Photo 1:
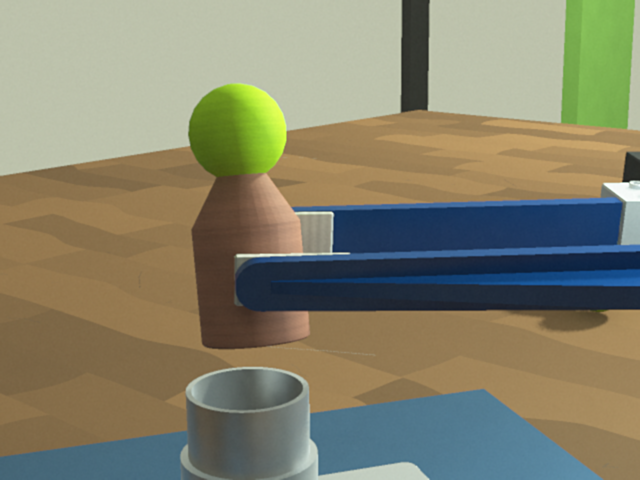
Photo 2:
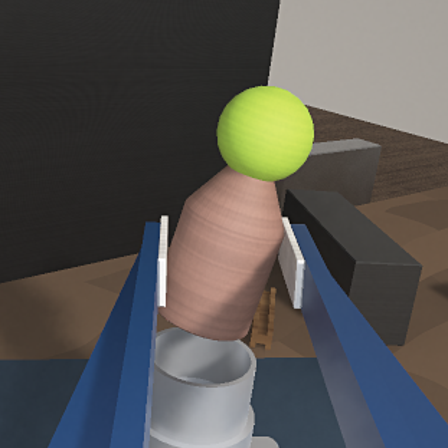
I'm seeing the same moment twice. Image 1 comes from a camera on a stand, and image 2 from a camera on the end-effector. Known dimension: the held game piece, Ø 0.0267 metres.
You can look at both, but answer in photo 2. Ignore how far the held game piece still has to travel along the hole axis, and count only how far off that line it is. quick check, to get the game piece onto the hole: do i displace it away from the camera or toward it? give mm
away from the camera, 3 mm
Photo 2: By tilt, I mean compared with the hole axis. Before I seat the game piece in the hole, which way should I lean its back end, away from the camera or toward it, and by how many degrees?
Toward the camera, by 4 degrees.
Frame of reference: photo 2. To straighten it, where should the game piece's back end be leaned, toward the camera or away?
It should be leaned toward the camera.
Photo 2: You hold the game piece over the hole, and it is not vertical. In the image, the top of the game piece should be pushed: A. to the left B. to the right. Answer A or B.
A
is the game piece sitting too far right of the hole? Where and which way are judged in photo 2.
no
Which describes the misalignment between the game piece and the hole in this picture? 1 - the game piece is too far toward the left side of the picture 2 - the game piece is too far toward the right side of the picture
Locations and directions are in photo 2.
1
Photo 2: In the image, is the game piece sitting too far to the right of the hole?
No
